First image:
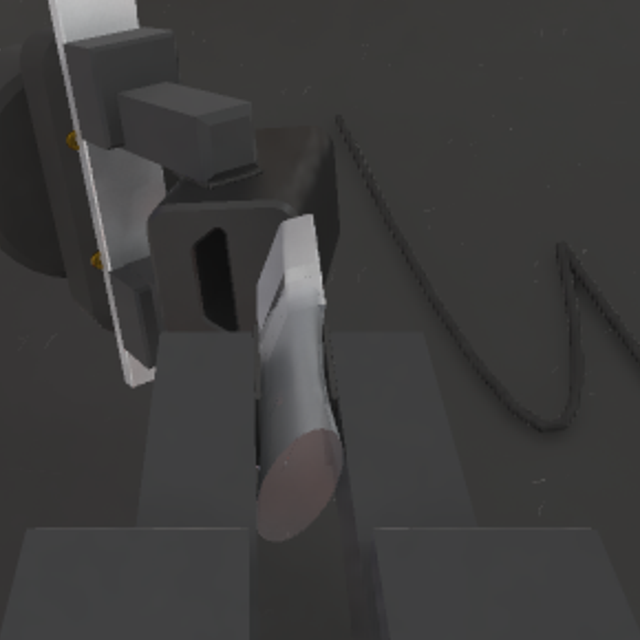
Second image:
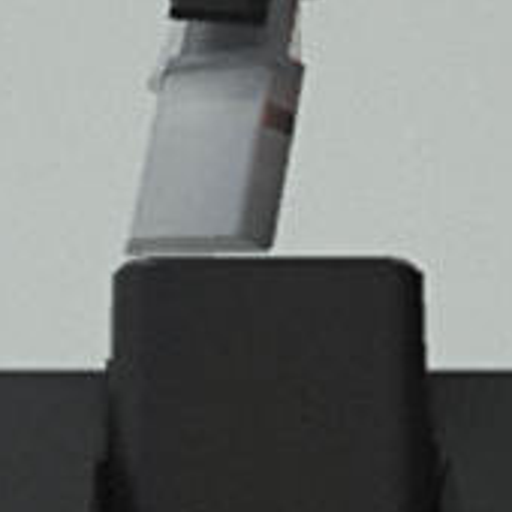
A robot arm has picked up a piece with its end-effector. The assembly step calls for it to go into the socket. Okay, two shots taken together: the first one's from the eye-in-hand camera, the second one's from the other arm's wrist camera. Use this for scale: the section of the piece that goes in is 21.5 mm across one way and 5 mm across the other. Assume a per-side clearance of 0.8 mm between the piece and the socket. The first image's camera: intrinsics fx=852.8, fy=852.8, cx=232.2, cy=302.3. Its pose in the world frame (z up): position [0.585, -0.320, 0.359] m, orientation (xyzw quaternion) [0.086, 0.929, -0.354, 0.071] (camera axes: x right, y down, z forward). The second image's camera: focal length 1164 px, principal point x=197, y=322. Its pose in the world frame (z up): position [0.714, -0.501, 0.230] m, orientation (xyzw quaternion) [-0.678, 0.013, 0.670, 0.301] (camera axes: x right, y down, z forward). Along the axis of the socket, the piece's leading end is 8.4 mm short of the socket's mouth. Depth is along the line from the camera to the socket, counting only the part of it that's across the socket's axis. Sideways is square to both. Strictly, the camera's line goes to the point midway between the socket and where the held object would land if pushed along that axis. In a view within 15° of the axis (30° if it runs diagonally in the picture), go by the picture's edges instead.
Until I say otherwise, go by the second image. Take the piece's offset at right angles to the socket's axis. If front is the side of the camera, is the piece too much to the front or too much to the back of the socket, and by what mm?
Too much to the back, 16 mm.
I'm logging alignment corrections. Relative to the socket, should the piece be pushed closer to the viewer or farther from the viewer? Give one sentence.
It should be pushed closer to the viewer.
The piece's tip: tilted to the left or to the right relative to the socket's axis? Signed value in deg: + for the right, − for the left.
-10.2
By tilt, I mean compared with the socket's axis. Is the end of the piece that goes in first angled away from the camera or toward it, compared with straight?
toward
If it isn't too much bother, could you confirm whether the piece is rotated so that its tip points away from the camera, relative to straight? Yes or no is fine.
No
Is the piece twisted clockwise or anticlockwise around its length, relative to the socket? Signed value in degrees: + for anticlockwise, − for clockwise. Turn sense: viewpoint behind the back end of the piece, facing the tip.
-24.5
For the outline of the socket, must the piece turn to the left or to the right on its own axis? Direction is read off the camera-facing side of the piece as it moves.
Right
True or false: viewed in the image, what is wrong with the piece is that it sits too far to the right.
False
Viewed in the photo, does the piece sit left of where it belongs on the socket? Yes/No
Yes
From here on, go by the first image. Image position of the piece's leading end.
x=281, y=257
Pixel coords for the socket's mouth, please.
x=214, y=284
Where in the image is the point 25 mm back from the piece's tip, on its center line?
x=287, y=342
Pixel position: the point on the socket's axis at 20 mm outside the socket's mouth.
x=188, y=330
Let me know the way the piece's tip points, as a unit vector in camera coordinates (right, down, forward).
[0.01, -0.59, 0.81]
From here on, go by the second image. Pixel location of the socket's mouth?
x=267, y=281
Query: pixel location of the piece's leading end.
x=188, y=245
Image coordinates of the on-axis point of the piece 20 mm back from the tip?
x=215, y=111
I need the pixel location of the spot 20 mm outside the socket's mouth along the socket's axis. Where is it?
x=265, y=112
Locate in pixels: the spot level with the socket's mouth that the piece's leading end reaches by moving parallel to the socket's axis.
x=188, y=310
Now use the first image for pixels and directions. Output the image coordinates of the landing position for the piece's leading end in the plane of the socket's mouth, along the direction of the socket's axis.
x=288, y=240
